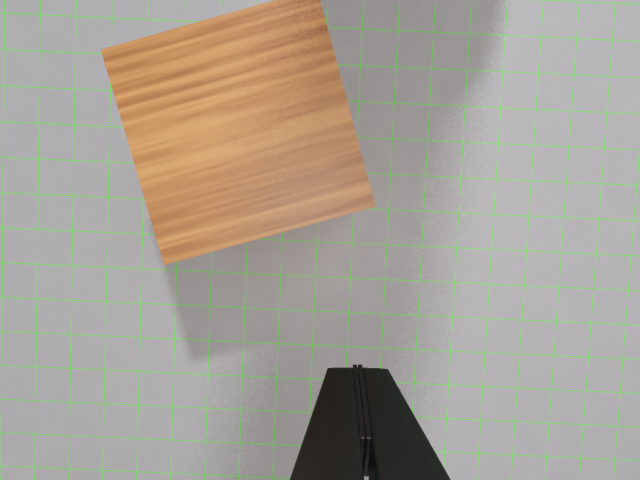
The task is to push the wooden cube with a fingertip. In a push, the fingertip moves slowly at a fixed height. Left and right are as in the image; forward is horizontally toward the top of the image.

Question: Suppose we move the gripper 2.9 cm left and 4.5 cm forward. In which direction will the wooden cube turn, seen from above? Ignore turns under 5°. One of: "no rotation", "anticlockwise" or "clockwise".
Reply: clockwise
